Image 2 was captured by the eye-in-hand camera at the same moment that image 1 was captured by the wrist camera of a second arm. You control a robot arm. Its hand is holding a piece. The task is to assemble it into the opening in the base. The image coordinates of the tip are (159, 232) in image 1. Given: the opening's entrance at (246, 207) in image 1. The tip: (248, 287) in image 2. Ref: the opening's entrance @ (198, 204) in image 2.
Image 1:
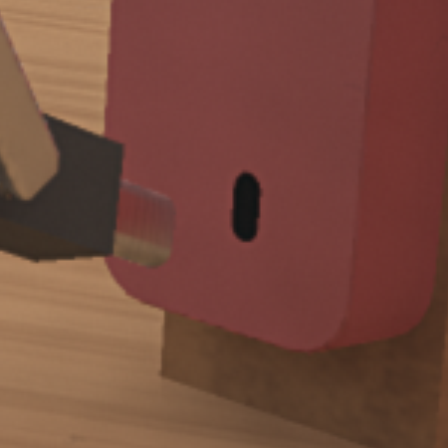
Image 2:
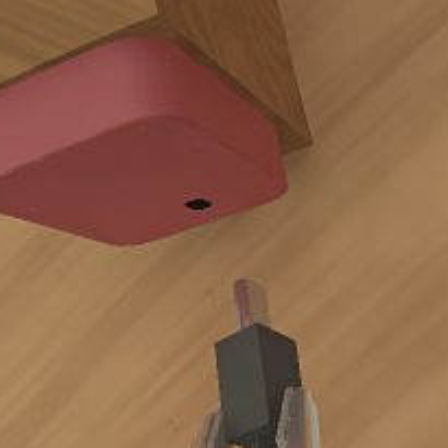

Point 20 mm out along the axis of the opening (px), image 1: (108, 224)
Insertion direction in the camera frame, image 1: [0.55, -0.14, 0.82]
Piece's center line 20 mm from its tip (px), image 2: (260, 382)
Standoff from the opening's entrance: 19 mm
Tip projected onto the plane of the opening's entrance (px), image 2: (227, 194)
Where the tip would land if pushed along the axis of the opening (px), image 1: (288, 215)

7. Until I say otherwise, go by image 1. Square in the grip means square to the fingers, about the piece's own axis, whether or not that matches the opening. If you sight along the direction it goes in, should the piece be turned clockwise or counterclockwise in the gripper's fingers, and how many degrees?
Clockwise, 16.5 degrees

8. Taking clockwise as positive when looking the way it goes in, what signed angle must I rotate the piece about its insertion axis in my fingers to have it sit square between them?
16.5°

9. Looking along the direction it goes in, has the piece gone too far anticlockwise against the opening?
Yes

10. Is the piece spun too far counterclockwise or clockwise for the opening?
Counterclockwise

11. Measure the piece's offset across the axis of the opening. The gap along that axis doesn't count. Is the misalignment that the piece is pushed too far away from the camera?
No

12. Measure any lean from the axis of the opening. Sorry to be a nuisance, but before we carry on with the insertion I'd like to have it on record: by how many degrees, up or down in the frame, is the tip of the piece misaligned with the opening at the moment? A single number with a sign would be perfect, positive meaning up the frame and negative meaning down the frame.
-19.0°

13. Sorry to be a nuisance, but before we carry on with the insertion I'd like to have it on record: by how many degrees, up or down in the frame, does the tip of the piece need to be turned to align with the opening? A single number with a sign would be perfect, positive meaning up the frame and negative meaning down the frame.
+19.0°

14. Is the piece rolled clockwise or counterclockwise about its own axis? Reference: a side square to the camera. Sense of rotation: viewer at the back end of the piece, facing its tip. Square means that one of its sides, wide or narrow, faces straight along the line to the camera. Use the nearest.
Counterclockwise

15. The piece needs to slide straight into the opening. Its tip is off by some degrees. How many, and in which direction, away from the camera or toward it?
6.8 degrees, away from the camera.

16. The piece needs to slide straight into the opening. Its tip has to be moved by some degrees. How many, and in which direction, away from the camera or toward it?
6.8 degrees, toward the camera.

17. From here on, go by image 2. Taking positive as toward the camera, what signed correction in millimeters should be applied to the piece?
-3 mm

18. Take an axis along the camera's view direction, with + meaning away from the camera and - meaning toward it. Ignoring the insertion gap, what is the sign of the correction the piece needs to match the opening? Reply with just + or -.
+
